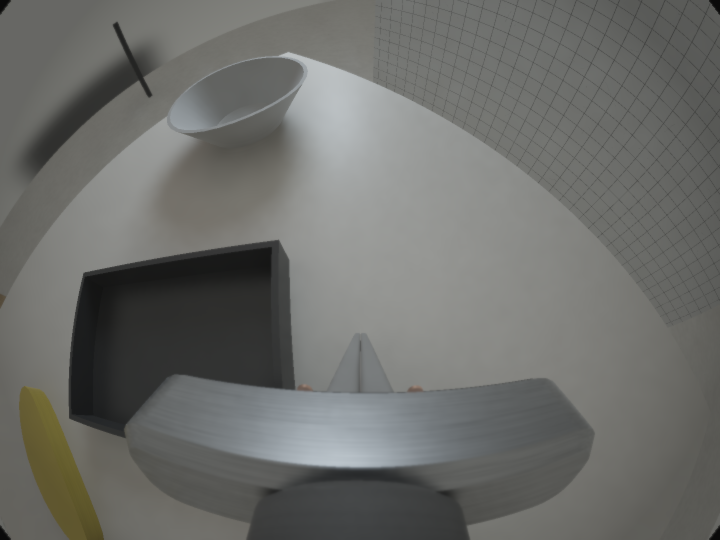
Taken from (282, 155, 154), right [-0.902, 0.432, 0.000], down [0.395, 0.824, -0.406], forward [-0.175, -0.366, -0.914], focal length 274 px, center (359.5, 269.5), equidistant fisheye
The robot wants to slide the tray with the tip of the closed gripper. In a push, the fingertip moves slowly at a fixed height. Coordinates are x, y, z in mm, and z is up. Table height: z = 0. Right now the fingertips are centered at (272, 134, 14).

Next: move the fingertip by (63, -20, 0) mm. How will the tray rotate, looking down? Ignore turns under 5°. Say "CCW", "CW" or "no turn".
no turn

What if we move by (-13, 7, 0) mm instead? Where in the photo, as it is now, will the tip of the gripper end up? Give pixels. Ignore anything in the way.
(388, 341)

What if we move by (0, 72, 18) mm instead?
(432, 471)

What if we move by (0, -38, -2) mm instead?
(331, 279)
